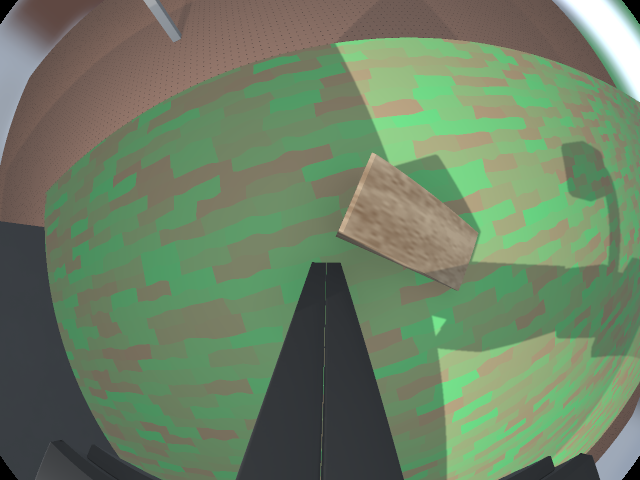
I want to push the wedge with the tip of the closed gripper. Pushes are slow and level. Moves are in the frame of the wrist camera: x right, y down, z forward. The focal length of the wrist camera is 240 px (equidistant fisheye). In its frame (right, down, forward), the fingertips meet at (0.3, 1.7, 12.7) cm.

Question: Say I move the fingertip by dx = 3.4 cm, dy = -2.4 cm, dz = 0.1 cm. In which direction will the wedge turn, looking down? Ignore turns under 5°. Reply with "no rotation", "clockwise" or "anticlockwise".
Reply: clockwise
